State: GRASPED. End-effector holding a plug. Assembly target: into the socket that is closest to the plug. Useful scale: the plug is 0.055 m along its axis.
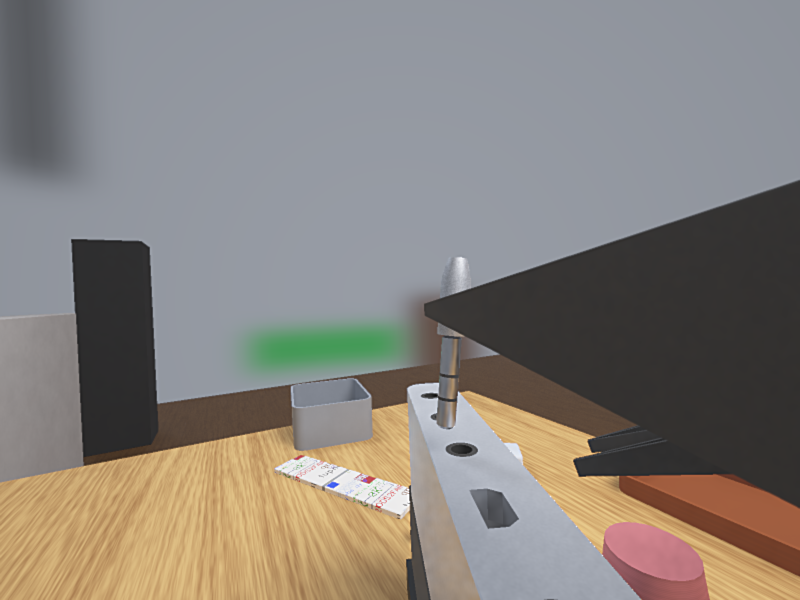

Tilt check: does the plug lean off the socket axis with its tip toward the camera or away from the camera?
toward
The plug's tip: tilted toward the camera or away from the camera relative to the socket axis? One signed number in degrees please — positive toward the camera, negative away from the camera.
+3
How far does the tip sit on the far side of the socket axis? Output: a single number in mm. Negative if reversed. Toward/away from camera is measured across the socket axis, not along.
-0.9
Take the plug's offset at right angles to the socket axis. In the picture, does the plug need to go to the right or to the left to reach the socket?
It needs to go to the right.
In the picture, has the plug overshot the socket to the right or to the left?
It has overshot to the left.
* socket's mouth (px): (461, 449)
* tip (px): (445, 426)
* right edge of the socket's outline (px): (472, 449)
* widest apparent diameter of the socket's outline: 22 px
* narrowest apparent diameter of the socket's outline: 9 px
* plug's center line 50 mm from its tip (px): (456, 274)
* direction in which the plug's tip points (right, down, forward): [-0.07, 1.00, -0.02]
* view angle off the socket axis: 66 degrees
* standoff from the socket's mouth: 7.7 mm
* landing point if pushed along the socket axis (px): (446, 450)
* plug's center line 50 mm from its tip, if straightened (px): (439, 273)
